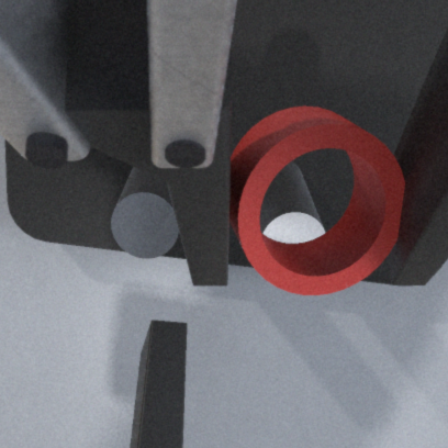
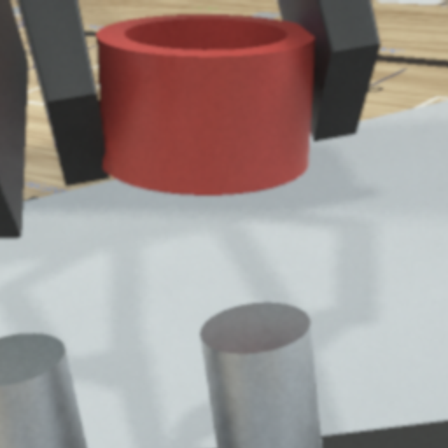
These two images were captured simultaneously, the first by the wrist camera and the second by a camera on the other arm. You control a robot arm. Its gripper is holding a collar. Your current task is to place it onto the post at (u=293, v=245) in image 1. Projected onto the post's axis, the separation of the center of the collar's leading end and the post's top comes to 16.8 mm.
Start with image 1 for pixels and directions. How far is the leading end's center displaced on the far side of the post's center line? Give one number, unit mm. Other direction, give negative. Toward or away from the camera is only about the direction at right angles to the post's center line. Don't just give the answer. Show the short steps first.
Image 1: leading end at [298, 187], post at [293, 245]
Image 2: leading end at [205, 163], post at [254, 327]
Let g be the gap along the axis, d the offset away from image 1's camera, and s the offset to the right in image 1
s ≈ 4.1 mm
In image 1 it looks -9.5 mm out along the axis: 0.35 g + 0.94 d - 0.04 s = -9.5
In image 2 it looks 22.3 mm out along the axis: 0.89 g - 0.4 d + 0.21 s = 22.3
Solving: g = 16.8 mm, d = -16.2 mm
Answer: -16.2
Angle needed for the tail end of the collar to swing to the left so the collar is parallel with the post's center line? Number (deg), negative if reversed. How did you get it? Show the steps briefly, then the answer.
Leading end at [298, 187]
10 mm back along its center line: [312, 203]
If it were straight, that would be at [304, 204]
The difference has a component of 8.1 px to the right
At about 6.12 px/mm, that's 8.1 / 6.12 = 1.3 mm
Its tail end leans asin(1.3 / 10) = 7° that way, so its leading end points to the left
Answer: +7
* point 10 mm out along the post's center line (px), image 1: [298, 262]
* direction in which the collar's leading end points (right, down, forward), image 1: [-0.14, -0.52, 0.84]
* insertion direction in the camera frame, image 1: [0.00, -0.53, 0.85]
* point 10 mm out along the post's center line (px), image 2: [246, 254]
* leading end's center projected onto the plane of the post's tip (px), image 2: [221, 278]
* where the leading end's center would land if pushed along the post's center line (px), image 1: [290, 165]
